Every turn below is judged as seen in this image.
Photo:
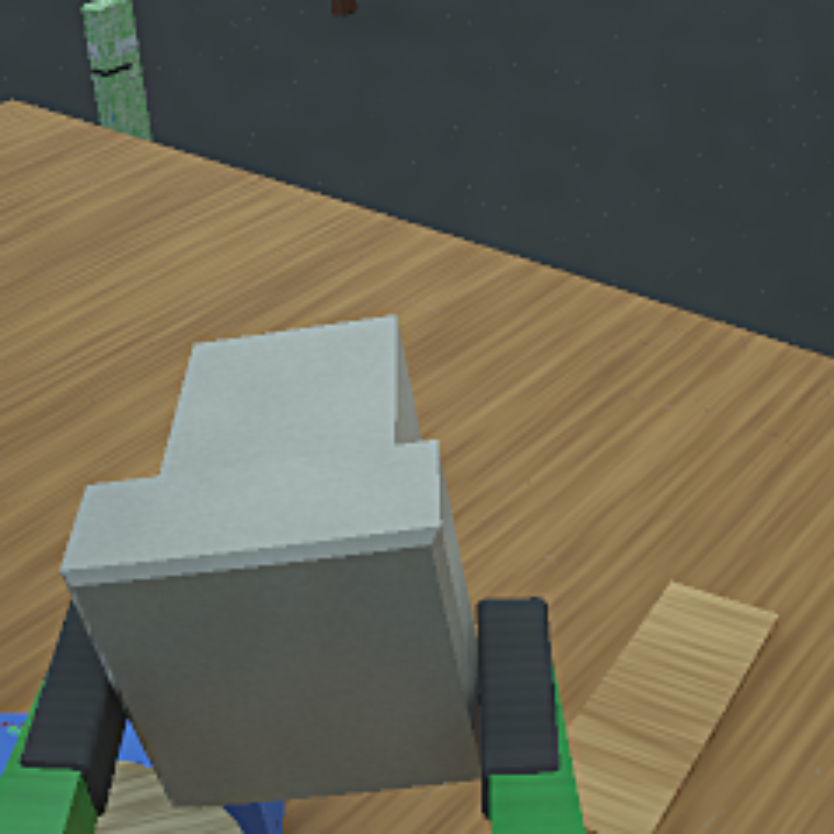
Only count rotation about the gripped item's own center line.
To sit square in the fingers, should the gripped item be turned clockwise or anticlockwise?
clockwise

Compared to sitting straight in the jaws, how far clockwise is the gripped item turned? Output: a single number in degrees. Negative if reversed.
-7

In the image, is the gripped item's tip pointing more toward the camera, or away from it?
away
